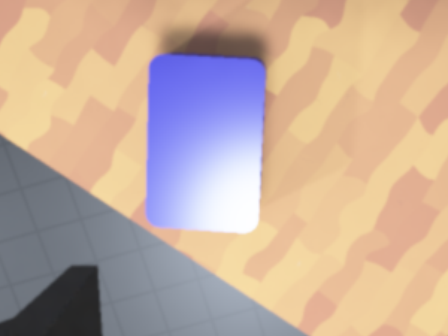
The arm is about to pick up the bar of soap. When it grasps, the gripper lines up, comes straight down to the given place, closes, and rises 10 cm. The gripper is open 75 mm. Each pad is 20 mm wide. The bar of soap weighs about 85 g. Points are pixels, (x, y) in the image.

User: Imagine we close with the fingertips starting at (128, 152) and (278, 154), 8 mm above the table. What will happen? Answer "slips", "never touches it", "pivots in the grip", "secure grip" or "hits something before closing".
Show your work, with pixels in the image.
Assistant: Way in: clear.
The fingers overlap it by 16 mm from their tips.
Width at the pads: 53 mm
Once gripped, the pads press on it head-on.
Weight: about 85 g
Center of mass: (207, 139), 8 mm horizontally from the middle of where it's gripped
The pads can hold that.
Answer: secure grip
